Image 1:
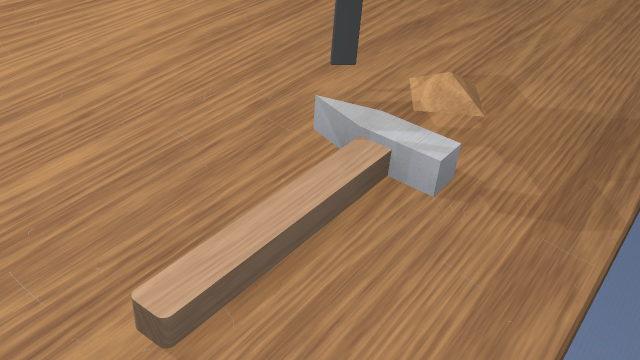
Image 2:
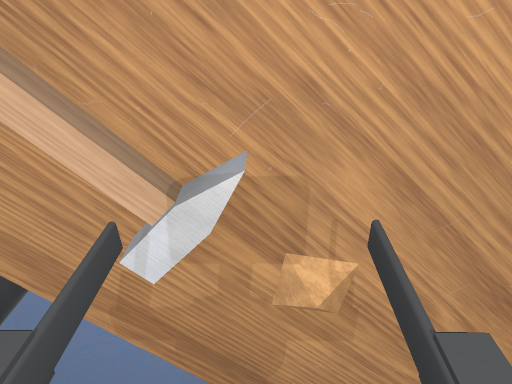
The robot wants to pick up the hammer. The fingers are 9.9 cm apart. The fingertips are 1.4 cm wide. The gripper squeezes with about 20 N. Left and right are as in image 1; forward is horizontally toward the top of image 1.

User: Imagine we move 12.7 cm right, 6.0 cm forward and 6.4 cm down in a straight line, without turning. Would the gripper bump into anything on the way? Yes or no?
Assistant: No
